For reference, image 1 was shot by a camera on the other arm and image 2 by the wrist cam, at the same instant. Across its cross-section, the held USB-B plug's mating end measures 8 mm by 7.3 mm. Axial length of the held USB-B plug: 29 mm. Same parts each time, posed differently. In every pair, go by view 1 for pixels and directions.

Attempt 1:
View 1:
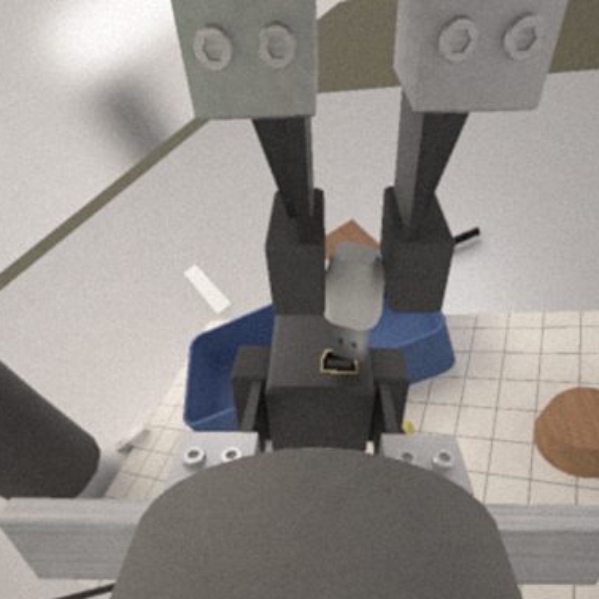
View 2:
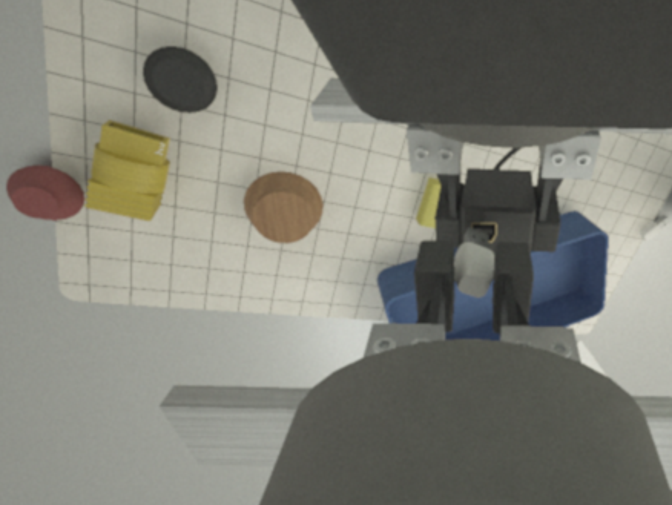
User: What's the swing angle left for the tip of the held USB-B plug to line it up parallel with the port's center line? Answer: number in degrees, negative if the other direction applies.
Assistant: 2

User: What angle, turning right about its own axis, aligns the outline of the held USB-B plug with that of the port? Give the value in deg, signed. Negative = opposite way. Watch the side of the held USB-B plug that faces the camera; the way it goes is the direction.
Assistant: 23

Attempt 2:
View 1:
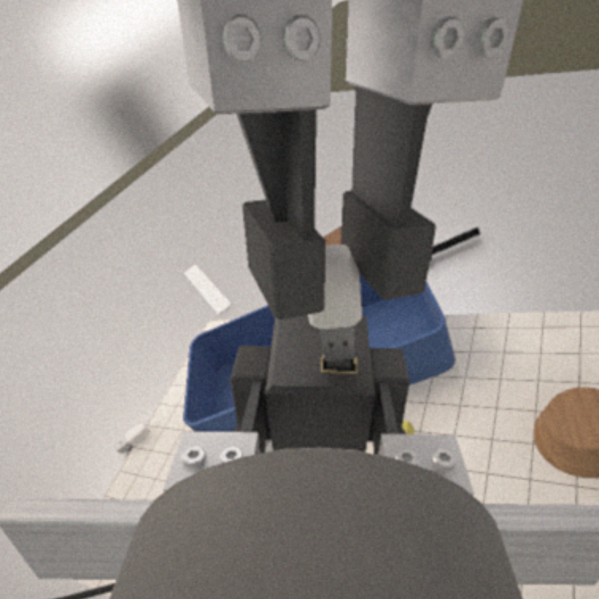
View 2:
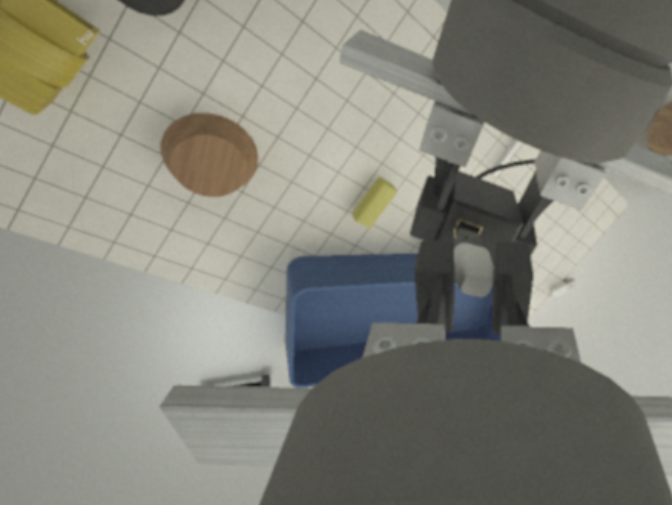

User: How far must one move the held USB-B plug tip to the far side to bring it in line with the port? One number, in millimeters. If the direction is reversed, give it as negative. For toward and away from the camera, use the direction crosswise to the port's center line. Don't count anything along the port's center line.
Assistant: -1.3

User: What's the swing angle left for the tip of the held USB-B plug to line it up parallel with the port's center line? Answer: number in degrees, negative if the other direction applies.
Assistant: 7

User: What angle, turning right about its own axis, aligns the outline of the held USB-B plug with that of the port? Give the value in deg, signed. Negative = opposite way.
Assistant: 0

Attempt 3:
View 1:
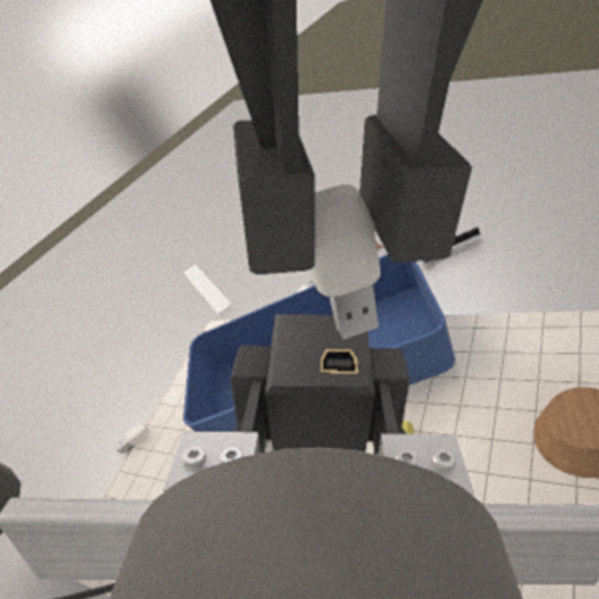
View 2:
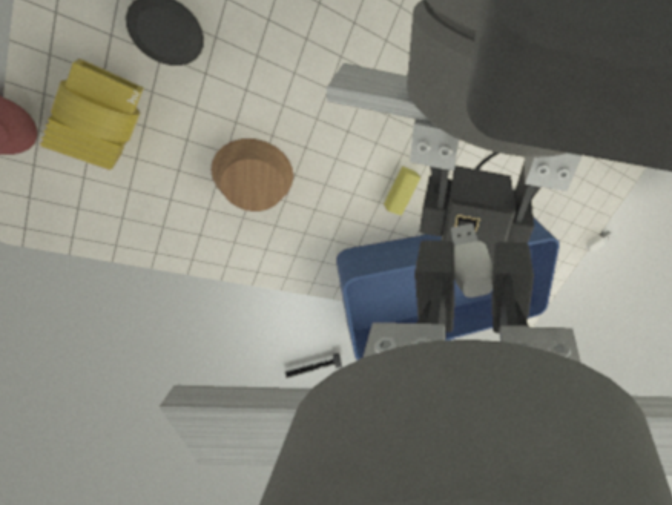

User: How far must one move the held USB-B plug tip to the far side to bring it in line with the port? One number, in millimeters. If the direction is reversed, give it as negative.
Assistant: 9.0

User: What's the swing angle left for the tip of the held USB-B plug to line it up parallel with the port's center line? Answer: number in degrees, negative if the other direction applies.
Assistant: 12

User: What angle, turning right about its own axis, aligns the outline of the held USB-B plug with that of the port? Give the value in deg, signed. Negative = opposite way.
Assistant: -17
